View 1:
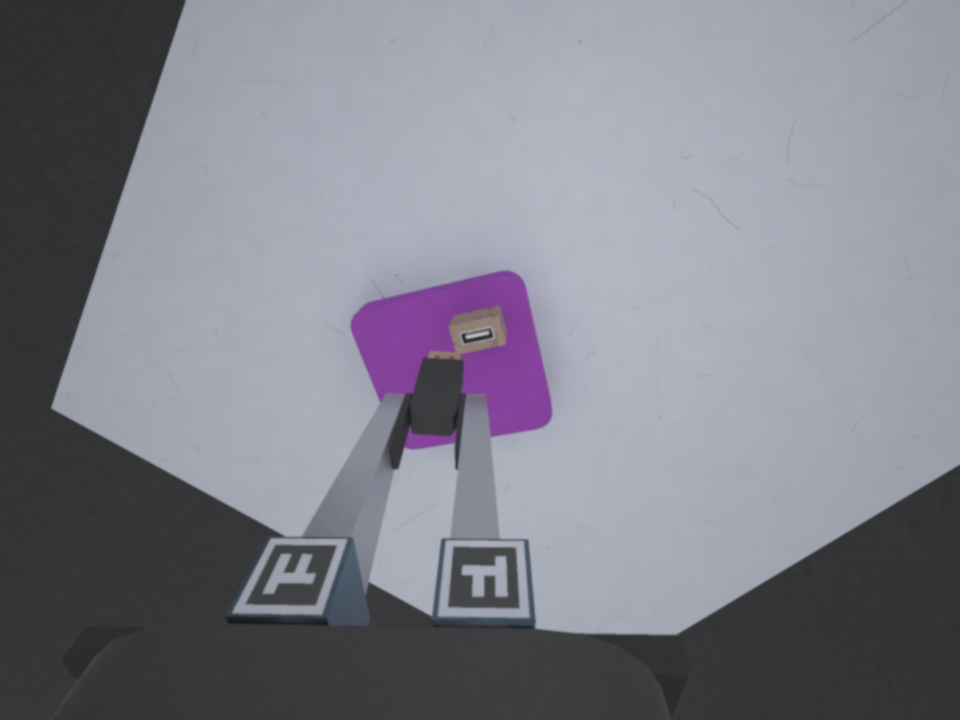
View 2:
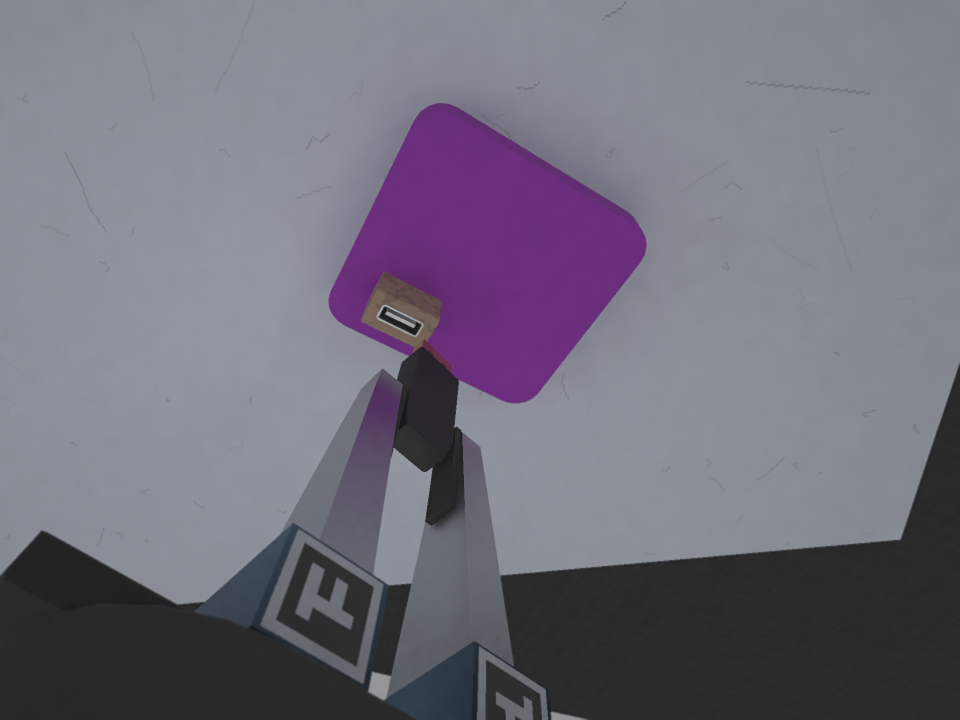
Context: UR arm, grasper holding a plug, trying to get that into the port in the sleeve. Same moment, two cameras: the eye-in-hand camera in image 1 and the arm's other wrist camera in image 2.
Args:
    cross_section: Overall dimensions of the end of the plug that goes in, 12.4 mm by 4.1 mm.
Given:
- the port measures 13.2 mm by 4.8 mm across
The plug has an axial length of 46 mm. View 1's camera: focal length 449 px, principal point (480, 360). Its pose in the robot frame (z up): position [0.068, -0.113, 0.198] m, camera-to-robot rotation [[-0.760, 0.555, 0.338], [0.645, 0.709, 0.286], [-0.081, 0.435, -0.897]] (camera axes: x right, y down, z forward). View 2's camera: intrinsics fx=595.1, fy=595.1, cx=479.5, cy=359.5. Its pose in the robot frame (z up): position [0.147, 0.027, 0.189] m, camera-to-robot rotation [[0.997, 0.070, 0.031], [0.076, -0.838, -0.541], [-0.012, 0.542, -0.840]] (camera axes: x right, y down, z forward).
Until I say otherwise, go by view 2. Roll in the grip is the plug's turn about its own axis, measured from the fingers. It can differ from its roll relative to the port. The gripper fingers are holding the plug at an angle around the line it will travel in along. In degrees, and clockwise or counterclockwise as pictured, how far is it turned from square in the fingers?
3 degrees, clockwise

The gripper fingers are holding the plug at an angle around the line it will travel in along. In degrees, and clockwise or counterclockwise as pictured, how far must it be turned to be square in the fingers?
3 degrees, counterclockwise

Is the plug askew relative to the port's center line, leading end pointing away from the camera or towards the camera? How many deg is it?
4 deg away

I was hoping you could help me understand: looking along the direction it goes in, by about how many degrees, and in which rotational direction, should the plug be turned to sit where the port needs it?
18° counterclockwise

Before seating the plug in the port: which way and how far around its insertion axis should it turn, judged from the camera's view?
counterclockwise 18°

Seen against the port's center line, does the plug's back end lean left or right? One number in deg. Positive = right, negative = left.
-1

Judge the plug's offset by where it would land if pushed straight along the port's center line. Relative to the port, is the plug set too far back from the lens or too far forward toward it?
Too far back from the lens, 2.7 mm.

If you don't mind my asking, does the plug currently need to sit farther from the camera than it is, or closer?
closer
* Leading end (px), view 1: (445, 356)
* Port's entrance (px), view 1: (477, 335)
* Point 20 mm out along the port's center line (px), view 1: (472, 356)
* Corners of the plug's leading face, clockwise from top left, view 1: (429, 350), (460, 352), (460, 361), (429, 359)
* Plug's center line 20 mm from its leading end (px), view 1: (440, 381)
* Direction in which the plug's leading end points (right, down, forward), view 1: [0.02, -0.48, 0.88]
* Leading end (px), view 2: (433, 356)
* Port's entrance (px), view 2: (400, 321)
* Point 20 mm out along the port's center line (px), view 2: (391, 354)
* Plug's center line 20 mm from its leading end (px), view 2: (427, 390)
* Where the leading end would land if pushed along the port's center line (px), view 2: (436, 335)
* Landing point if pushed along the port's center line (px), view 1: (449, 343)

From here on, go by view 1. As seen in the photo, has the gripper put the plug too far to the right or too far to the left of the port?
It has put it too far to the left.

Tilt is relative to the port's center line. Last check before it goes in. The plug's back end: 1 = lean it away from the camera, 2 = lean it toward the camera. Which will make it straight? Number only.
2

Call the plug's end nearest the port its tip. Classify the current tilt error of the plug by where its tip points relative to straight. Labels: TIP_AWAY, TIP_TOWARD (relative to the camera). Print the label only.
TIP_TOWARD

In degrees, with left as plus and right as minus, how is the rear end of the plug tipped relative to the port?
-4°

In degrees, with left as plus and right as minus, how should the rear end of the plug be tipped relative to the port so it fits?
+4°

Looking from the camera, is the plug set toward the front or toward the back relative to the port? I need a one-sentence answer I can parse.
It is set toward the back.

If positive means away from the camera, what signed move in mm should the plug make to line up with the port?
-7.2 mm
